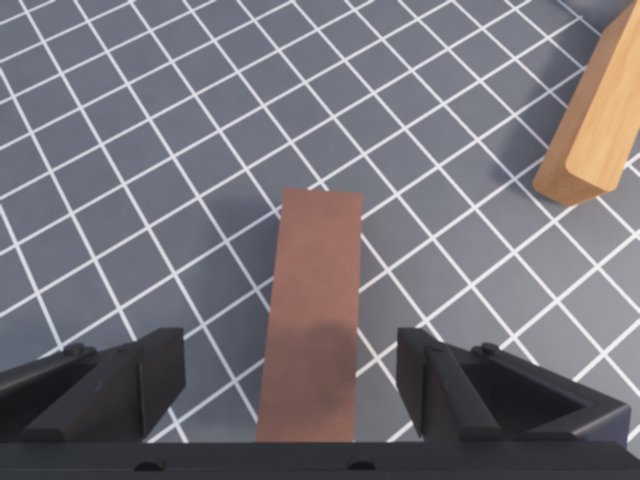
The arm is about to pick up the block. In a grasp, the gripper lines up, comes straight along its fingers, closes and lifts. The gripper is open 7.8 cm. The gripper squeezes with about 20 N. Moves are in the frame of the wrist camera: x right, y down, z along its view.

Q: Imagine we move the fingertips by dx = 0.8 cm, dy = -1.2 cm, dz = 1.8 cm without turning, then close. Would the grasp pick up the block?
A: Yes
